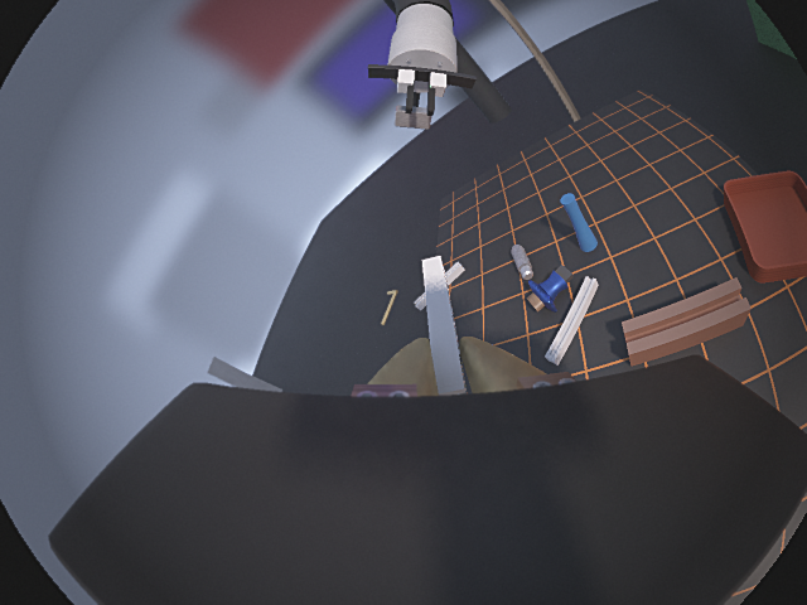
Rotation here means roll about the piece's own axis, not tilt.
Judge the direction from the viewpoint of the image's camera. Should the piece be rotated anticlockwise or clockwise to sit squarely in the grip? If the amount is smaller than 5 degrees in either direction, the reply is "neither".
Clockwise
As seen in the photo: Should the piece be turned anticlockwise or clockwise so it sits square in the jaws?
Clockwise
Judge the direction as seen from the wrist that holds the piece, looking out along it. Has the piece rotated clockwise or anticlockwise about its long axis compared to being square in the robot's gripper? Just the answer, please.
Anticlockwise
